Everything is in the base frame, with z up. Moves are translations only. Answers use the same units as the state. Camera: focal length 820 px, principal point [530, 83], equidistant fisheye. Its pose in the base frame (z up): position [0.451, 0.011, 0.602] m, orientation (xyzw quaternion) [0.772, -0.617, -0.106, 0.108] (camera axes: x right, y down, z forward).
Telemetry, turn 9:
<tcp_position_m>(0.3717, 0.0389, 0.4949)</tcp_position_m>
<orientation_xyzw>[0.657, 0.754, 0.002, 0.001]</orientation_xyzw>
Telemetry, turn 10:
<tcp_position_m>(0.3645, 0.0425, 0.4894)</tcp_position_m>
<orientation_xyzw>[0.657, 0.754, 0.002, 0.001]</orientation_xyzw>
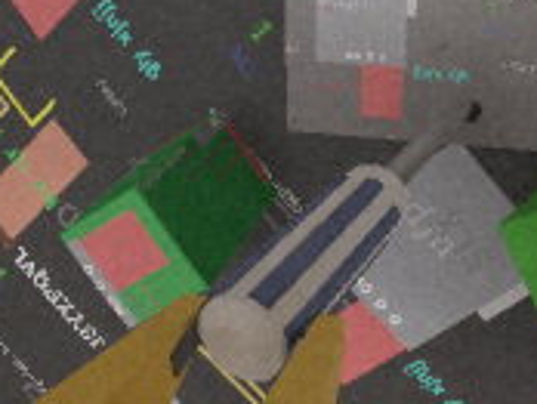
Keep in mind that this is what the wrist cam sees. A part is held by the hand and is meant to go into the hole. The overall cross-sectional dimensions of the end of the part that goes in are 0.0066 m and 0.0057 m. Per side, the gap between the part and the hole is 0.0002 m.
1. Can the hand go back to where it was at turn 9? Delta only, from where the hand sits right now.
(0.0072, -0.0036, 0.0055)

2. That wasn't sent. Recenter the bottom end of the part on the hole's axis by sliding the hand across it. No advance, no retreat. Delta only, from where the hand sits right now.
(-0.0022, -0.0026, 0.0000)
